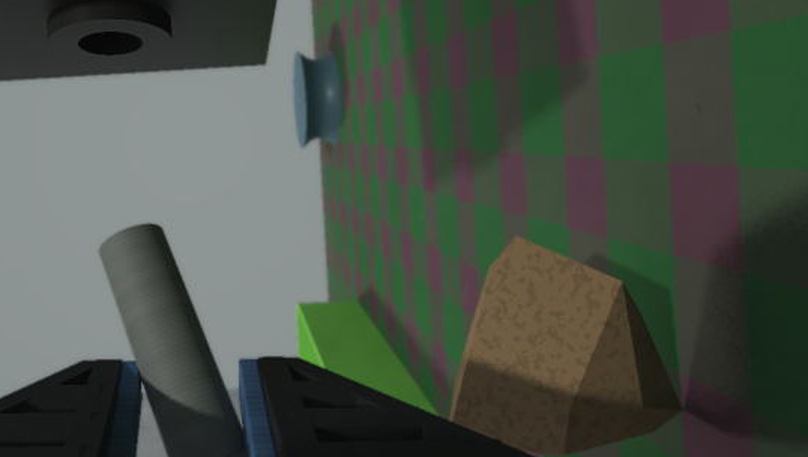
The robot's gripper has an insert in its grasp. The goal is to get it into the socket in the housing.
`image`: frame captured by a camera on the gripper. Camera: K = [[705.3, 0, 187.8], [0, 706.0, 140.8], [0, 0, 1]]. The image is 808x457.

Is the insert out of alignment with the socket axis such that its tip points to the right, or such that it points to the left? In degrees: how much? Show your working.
Tip at (131, 242)
20 mm back along its center line: (181, 379)
If it were straight, that would be at (135, 393)
The difference has a component of 44.5 px to the right
At about 7.74 px/mm, that's 44.5 / 7.74 = 5.7 mm
Its rear end leans asin(5.7 / 20) = 17° that way, so its tip points to the left
Answer: 17° left
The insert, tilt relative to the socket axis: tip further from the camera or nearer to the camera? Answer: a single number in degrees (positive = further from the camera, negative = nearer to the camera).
20
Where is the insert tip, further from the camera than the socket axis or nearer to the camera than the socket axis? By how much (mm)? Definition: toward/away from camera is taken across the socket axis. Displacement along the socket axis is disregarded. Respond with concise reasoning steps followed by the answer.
Tip at (131, 242), socket at (110, 43)
Gap along the axis ≈ 30.0 mm
Pushed straight in, it lands at (125, 40)
Its miss has a component of 3.7 px nearer to the camera
Scale that way ≈ 2.47 px/mm
Offset = 3.7 / 2.47 = 1.5 mm
Answer: 1.5 mm nearer
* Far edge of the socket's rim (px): (111, 55)
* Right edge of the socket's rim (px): (142, 43)
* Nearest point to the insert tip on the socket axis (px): (115, 243)
